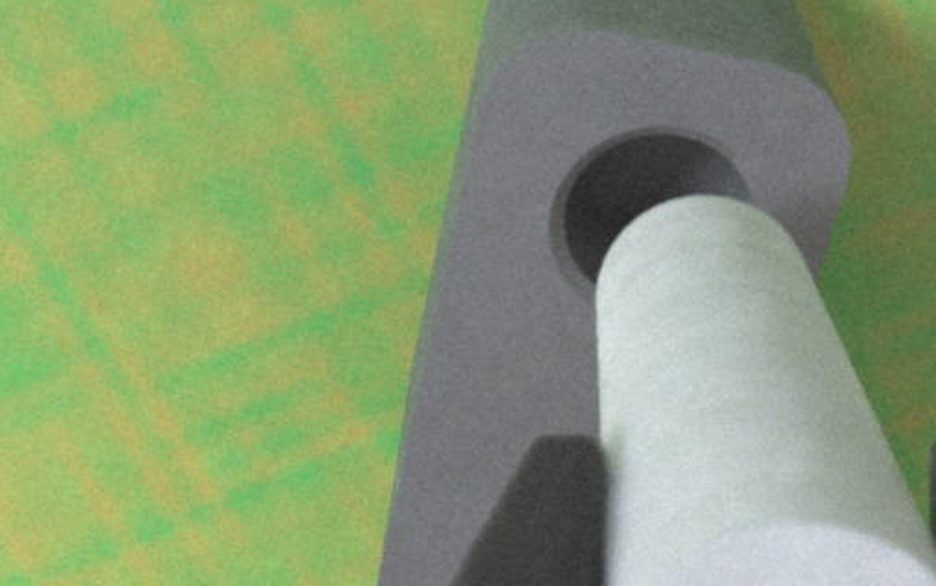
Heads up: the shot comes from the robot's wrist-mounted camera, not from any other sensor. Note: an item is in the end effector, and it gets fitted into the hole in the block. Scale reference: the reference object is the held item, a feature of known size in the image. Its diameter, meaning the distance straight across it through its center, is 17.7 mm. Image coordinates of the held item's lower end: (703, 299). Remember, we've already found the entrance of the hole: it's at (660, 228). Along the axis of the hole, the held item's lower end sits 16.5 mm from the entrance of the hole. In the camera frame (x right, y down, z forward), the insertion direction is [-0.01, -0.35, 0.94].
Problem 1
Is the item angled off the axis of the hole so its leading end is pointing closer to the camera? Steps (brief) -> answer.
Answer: If it were straight, the item would be seen about 30° from end-on
It's seen about 19° from end-on
Its rear end leans 30 - 19 = 11° closer to the camera, so its leading end points farther from the camera
=> no
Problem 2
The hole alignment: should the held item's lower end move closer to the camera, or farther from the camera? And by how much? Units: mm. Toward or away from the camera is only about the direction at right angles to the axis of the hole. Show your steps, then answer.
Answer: Leading end at (703, 299), hole at (660, 228)
Gap along the axis ≈ 16.5 mm
Pushed straight in, it lands at (688, 210)
Its miss has a component of 14.0 px closer to the camera
Scale that way ≈ 9.75 px/mm
Offset = 14.0 / 9.75 = 1.4 mm
=> farther, 1.4 mm
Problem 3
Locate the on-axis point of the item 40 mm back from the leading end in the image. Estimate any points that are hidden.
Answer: (756, 523)
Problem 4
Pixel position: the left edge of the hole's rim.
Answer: (564, 242)
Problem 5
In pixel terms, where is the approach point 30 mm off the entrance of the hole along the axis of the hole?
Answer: (683, 410)
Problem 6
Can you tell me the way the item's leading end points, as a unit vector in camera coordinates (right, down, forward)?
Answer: [0.00, -0.17, 0.99]
